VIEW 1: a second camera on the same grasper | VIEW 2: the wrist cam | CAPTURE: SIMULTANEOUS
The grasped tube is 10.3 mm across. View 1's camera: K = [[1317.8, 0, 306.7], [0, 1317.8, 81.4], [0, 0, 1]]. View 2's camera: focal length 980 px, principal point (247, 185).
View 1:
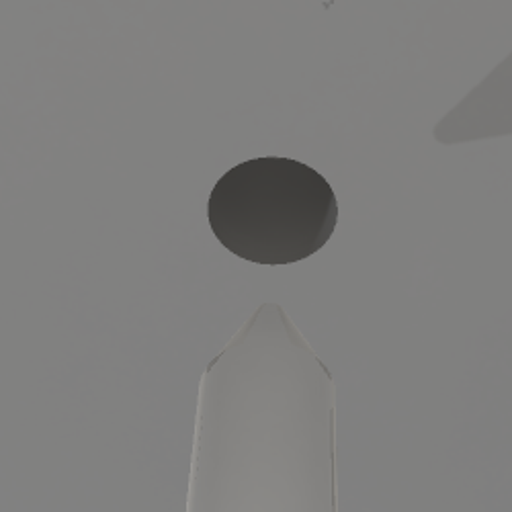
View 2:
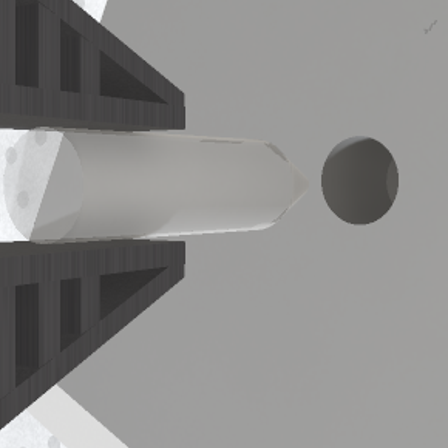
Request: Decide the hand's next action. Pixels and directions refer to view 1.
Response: It's lined up and straight, so push it straight in.
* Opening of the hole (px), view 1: (272, 212)
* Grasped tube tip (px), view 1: (269, 315)
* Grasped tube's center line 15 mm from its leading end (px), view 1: (264, 449)
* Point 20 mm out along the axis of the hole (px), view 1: (265, 358)
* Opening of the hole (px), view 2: (358, 180)
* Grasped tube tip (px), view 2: (300, 184)
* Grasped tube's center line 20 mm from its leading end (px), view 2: (194, 184)
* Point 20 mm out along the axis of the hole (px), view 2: (271, 179)
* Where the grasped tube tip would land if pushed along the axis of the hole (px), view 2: (359, 184)
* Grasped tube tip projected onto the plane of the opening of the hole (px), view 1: (274, 216)
